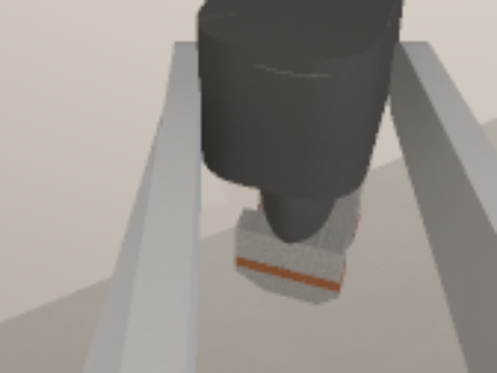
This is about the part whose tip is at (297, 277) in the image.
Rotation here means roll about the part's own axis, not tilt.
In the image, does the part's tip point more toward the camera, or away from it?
Away
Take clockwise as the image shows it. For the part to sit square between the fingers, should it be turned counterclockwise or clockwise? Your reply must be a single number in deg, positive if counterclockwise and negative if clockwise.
20
